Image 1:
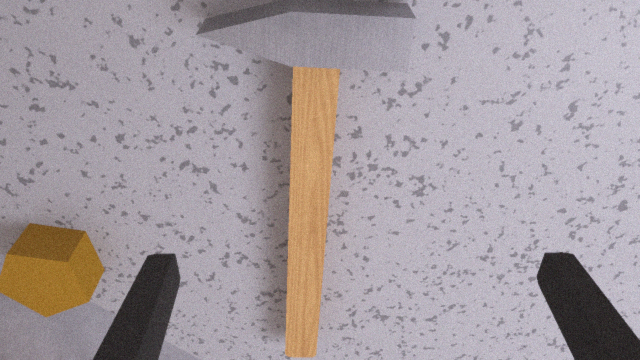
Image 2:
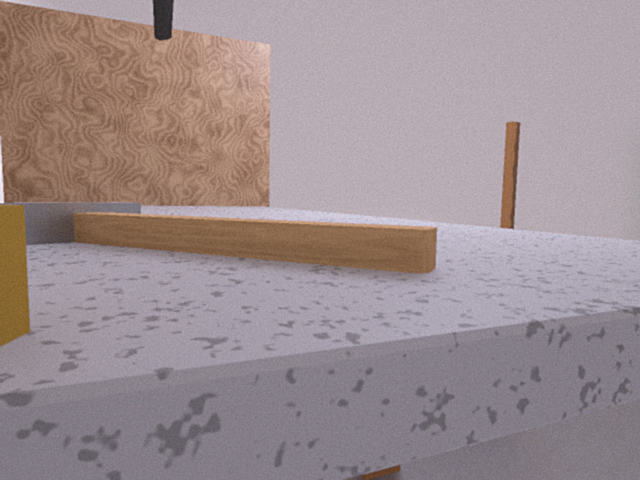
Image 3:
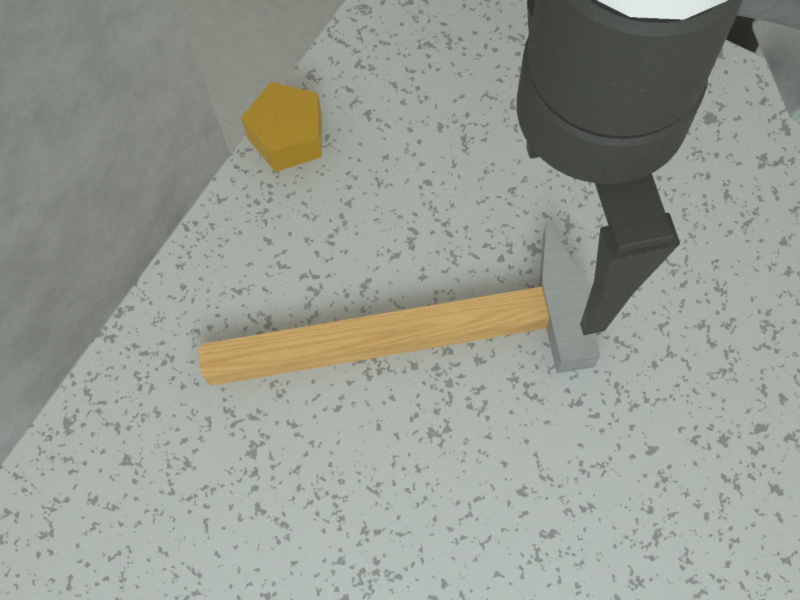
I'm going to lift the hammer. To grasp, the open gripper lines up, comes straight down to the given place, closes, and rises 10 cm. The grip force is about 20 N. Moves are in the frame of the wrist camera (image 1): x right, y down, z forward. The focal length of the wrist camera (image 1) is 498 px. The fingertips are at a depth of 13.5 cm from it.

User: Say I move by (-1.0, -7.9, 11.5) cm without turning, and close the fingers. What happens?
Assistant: It's held firmly, and lifts cleanly.

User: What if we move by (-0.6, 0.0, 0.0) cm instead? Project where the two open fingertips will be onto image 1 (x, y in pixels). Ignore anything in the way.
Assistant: (156, 266) and (519, 264)

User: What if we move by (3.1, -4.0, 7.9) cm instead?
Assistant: (302, 141) and (530, 141)

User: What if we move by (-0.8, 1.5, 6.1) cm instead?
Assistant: (202, 276) and (452, 275)

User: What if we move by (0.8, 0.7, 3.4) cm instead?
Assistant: (229, 269) and (518, 268)

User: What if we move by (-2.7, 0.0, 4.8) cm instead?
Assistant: (142, 243) and (409, 242)
